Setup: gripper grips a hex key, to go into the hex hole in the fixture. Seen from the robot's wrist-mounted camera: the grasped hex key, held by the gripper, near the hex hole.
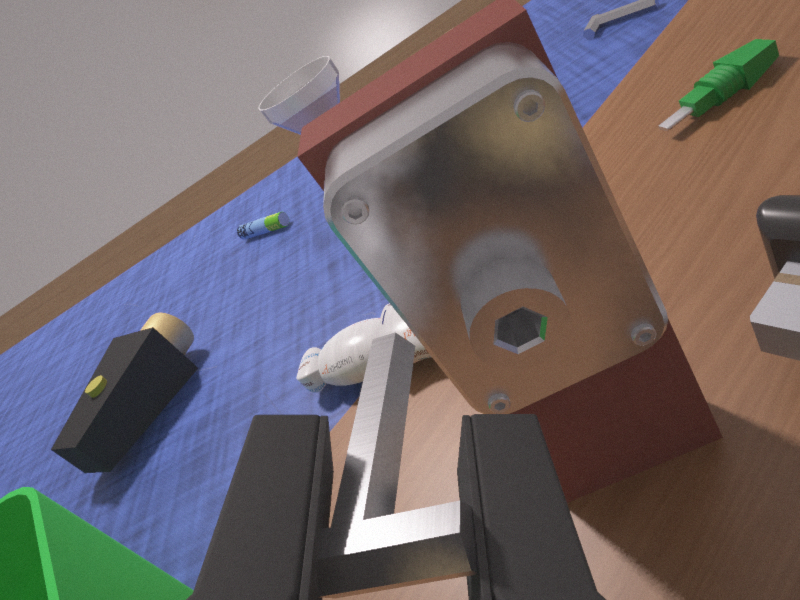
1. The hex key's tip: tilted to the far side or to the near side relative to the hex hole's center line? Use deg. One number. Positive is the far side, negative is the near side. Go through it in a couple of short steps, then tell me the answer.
Tip at (392, 350)
30 mm back along its center line: (365, 507)
If it were straight, that would be at (408, 515)
The difference has a component of 13.2 px to the near side
At about 5.61 px/mm, that's 13.2 / 5.61 = 2.4 mm
Its rear end leans asin(2.4 / 30) = 5° that way, so its tip points to the far side
Final answer: 5
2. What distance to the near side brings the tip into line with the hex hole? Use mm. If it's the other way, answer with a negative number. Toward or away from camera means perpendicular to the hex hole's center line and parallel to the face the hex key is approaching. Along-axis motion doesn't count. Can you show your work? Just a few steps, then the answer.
Tip at (392, 350), hex hole at (520, 330)
Gap along the axis ≈ 4.4 mm
Pushed straight in, it lands at (391, 332)
Its miss has a component of 26.8 px to the near side
Scale that way ≈ 4.85 px/mm
Offset = 26.8 / 4.85 = 5.5 mm
Final answer: -5.5
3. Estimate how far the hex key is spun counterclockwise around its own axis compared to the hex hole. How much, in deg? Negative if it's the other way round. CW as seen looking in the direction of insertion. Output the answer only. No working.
-8
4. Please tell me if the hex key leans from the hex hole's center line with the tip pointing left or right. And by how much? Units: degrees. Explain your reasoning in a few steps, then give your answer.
Tip at (392, 350)
30 mm back along its center line: (365, 507)
If it were straight, that would be at (408, 515)
The difference has a component of 39.1 px left
At about 8.61 px/mm, that's 39.1 / 8.61 = 4.5 mm
Its rear end leans asin(4.5 / 30) = 9° that way, so its tip points right
Final answer: 9° right
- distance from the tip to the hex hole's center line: 21.0 mm
